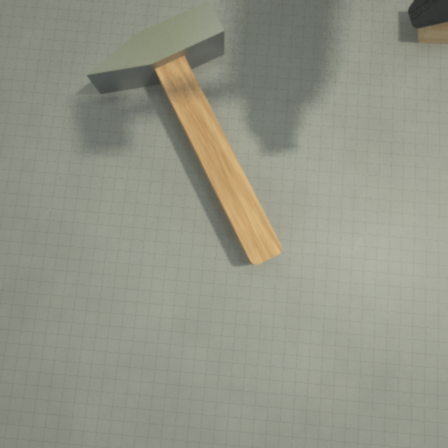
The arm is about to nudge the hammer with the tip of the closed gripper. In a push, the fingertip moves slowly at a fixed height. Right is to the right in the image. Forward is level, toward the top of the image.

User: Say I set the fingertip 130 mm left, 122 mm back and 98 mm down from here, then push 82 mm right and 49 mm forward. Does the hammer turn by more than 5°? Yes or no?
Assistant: Yes
